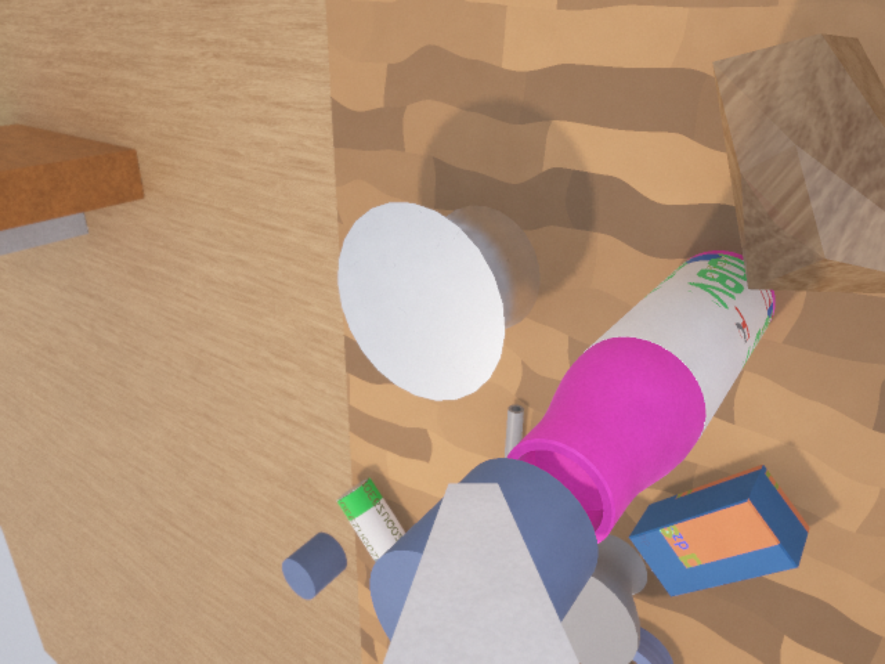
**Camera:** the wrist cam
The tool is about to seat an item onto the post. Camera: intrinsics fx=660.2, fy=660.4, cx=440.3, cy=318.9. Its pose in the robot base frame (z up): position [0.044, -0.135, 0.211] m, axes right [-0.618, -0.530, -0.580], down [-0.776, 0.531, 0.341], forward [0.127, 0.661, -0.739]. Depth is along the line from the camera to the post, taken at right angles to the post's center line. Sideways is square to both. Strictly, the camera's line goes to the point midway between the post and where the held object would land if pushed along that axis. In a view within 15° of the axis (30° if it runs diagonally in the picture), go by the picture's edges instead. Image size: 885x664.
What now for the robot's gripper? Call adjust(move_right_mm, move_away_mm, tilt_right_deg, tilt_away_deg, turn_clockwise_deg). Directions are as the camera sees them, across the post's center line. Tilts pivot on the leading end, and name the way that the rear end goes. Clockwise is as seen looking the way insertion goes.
adjust(0.5, -0.3, 0, 0, 0)
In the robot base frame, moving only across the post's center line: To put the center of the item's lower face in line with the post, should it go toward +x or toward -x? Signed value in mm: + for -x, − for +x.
0
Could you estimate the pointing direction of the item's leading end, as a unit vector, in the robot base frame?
[0.01, 0.00, -1.00]
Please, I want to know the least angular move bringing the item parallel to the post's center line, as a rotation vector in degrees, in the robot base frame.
[0, 0, 0]
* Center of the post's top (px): (555, 495)
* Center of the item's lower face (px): (526, 524)
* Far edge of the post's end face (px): (529, 525)
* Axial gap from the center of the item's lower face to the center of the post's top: 10 mm
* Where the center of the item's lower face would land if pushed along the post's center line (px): (552, 494)
